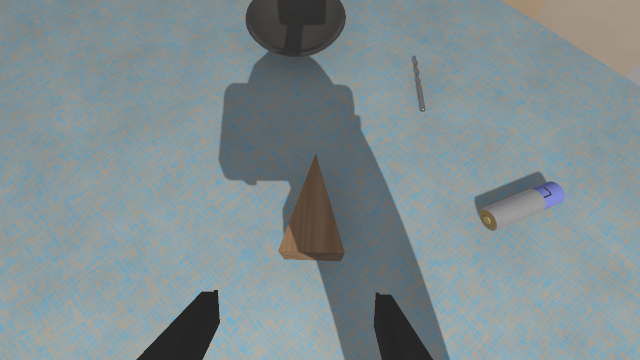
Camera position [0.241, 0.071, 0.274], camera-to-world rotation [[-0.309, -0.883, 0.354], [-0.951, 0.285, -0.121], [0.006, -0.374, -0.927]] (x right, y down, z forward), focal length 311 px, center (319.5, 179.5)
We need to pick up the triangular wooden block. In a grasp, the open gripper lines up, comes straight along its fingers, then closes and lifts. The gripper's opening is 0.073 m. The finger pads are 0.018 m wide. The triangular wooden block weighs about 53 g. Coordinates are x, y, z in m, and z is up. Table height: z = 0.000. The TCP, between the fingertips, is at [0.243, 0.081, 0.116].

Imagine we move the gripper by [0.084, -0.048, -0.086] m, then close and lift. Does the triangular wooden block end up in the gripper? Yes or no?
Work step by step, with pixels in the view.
Open fingertips: [286, 184] and [373, 185]
Their height above the table: 0.030 m
Way in: clear.
The fingers overlap it by 0.024 m from their tips.
Width at the pads: 0.024 m
Once gripped, the pads press on it about 20° from head-on.
Weight: about 53 g
Center of mass: [313, 223]
The pads can hold that.
Answer: Yes
